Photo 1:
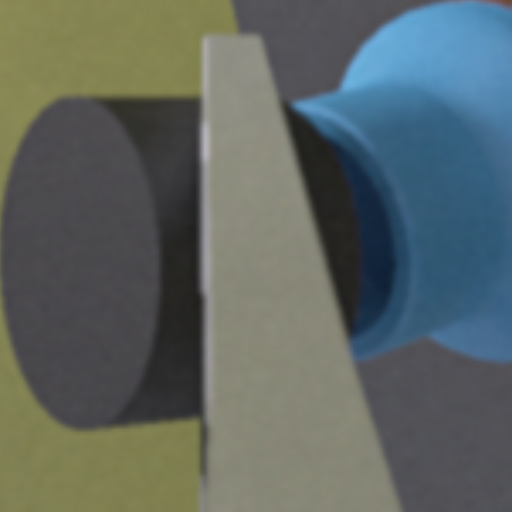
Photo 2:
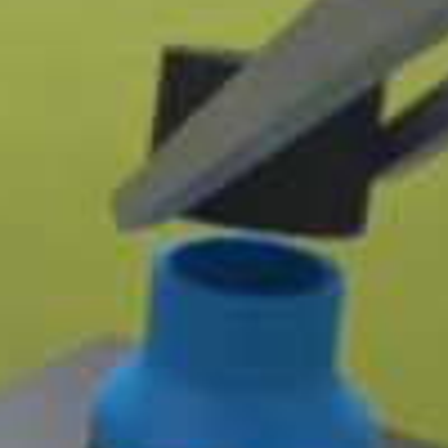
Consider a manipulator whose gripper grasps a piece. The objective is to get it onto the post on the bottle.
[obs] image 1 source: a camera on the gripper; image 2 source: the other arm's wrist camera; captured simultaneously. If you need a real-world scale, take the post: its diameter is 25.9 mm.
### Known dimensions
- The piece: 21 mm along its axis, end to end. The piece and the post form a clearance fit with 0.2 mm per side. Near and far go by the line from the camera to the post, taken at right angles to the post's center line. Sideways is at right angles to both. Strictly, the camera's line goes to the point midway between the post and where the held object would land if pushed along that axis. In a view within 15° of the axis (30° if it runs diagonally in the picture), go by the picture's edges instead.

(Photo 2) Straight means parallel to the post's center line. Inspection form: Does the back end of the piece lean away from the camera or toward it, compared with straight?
The back end leans 13° away from the camera.
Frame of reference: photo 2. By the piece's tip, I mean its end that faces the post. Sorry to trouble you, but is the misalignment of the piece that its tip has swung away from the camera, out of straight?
No
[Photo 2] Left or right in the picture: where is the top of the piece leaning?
Right
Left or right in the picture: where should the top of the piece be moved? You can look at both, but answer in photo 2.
Left
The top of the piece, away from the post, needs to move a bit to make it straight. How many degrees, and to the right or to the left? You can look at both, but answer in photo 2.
2° to the left
